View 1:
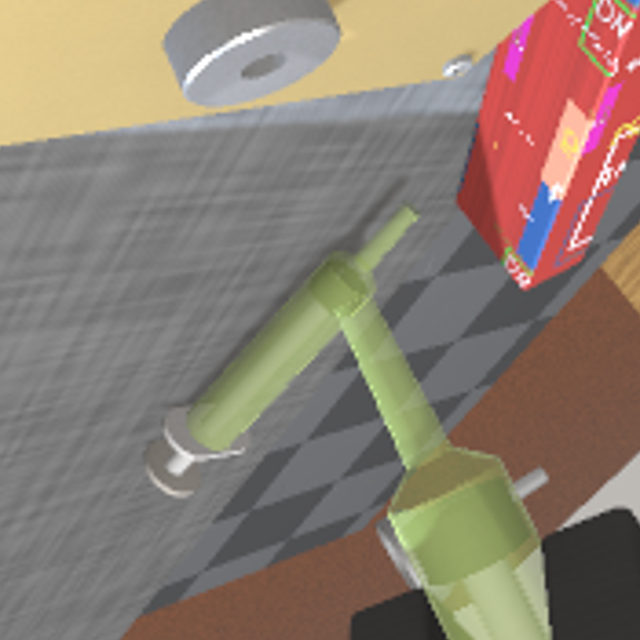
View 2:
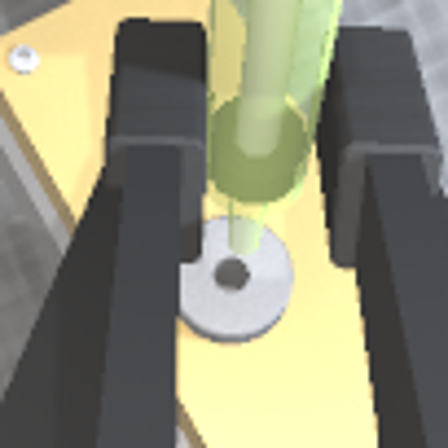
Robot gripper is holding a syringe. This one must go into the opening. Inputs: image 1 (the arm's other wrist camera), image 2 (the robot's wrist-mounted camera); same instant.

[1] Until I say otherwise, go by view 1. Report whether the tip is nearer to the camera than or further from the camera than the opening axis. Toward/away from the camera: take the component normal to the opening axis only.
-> nearer
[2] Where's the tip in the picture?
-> (352, 301)
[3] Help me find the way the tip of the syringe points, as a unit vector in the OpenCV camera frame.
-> [-0.44, -0.89, 0.09]
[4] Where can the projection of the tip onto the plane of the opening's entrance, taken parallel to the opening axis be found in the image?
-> (248, 63)
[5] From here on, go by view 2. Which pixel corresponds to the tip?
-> (243, 241)
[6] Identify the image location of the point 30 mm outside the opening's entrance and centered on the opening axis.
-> (240, 217)
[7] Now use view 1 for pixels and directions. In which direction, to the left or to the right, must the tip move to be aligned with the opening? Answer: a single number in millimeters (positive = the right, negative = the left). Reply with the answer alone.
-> 1.5
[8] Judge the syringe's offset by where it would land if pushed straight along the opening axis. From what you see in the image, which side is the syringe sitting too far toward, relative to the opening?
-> The left
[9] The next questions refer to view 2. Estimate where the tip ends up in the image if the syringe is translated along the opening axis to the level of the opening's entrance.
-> (234, 293)
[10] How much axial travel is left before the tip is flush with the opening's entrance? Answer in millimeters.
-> 28.8 mm
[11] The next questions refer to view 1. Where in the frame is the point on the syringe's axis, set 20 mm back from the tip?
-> (439, 476)
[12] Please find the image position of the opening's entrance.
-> (264, 66)
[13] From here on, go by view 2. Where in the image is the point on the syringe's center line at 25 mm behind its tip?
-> (255, 153)
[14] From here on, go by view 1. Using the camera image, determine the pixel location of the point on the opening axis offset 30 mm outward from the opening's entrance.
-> (371, 310)
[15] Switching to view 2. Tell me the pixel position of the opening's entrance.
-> (231, 274)
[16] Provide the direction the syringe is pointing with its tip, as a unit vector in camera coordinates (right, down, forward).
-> [-0.05, 0.44, 0.90]
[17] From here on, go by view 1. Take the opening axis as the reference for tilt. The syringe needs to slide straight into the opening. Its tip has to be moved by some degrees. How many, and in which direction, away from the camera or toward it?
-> 8 degrees, away from the camera.
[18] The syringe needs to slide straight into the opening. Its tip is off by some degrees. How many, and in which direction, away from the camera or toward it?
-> 8 degrees, toward the camera.
